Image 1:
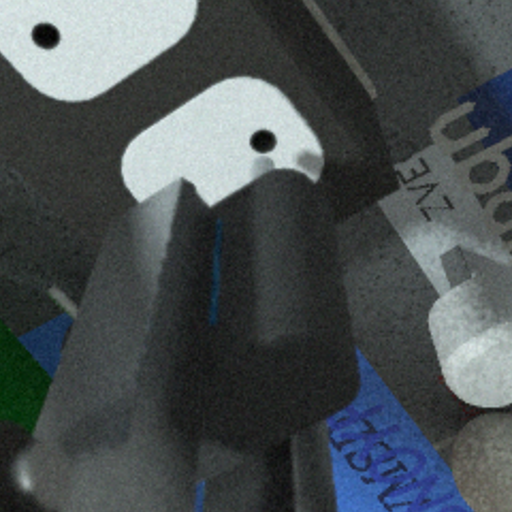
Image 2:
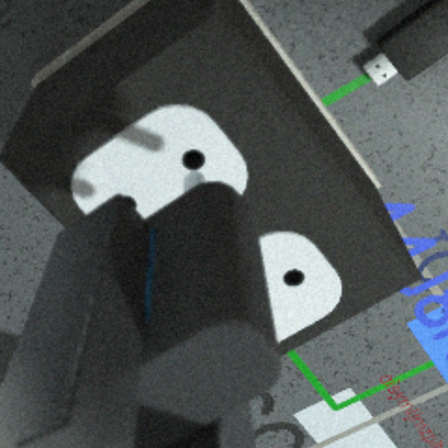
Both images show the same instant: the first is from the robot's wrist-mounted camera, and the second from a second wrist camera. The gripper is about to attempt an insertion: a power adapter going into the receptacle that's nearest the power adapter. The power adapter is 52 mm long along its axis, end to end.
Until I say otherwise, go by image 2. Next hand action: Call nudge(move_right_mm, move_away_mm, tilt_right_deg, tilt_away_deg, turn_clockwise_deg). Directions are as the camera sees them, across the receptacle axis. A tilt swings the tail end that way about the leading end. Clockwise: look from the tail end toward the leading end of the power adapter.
nudge(-0.1, 0.2, 0, 0, 0)
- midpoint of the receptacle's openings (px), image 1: (222, 166)
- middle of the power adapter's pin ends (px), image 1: (220, 191)
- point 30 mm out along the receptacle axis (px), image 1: (215, 265)
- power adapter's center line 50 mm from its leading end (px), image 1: (203, 415)
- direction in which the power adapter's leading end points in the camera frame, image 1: [-0.01, -0.41, 0.91]
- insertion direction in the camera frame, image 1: [-0.01, -0.41, 0.91]
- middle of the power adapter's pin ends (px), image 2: (158, 203)
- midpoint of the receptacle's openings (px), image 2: (158, 183)
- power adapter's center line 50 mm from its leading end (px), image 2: (145, 398)
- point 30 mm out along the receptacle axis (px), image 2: (152, 269)
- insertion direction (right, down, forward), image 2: [-0.01, -0.41, 0.91]
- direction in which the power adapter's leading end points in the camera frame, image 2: [-0.01, -0.41, 0.91]
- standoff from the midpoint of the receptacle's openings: 8 mm
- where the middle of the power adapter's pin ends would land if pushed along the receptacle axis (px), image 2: (159, 182)
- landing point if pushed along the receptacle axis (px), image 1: (222, 167)
